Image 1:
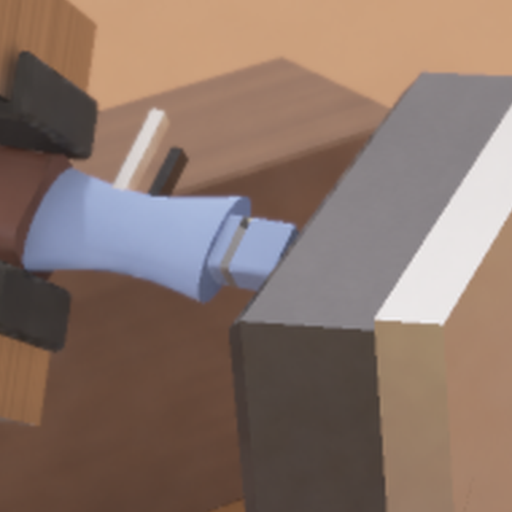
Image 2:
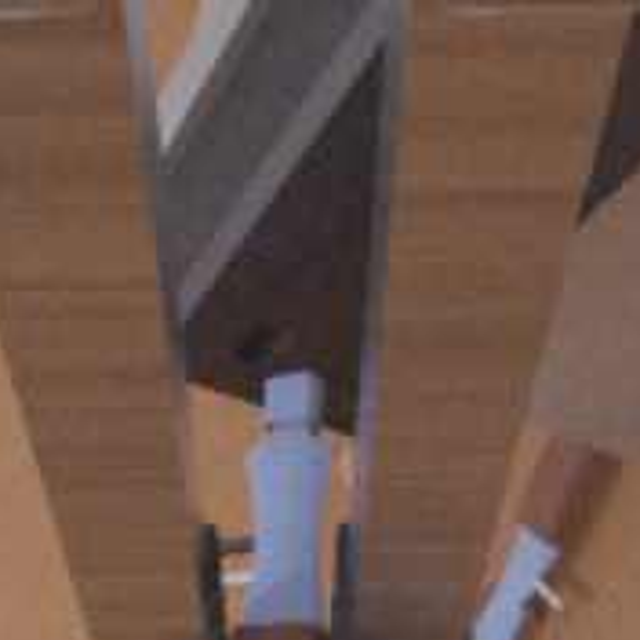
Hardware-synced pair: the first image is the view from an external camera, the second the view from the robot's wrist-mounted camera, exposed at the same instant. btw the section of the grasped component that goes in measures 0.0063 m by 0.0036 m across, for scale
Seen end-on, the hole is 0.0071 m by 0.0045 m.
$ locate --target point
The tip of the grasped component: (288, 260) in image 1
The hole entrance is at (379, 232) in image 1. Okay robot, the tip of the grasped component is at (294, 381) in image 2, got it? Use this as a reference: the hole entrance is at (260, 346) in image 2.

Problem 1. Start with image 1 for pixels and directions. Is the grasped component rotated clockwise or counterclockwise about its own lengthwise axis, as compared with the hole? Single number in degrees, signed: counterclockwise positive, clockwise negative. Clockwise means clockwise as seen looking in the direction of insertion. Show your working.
Across its leading end, its midline runs from (275, 286) to (301, 233)
Matched to the hole, that would run from (272, 273) to (304, 247)
So it's rolled about 31° clockwise
So: -31
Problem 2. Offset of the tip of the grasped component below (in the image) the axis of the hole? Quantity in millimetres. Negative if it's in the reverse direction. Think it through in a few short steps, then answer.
Leading end at (288, 260), hole at (379, 232)
Gap along the axis ≈ 7.2 mm
Pushed straight in, it lands at (361, 264)
Its miss has a component of 33.0 px toward the bottom of the picture
Scale that way ≈ 10.54 px/mm
Offset = 33.0 / 10.54 = 3.1 mm
So: 3.1
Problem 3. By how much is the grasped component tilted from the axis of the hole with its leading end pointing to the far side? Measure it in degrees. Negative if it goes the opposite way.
-10
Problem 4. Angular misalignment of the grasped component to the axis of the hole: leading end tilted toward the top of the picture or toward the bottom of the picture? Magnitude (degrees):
5 degrees down
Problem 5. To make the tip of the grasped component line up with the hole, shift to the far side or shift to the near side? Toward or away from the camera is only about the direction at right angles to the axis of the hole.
far side
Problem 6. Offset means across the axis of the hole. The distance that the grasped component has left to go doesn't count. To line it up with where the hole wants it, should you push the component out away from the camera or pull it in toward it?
Push out
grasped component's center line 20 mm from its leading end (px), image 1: (109, 229)
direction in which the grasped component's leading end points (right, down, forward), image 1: [0.89, 0.15, -0.44]
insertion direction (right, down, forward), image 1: [0.96, 0.06, -0.27]
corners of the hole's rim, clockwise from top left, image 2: (259, 321), (291, 334), (261, 369), (231, 358)
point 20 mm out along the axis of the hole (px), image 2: (270, 520)
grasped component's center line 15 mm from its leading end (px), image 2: (287, 525)
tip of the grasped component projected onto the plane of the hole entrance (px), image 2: (290, 315)
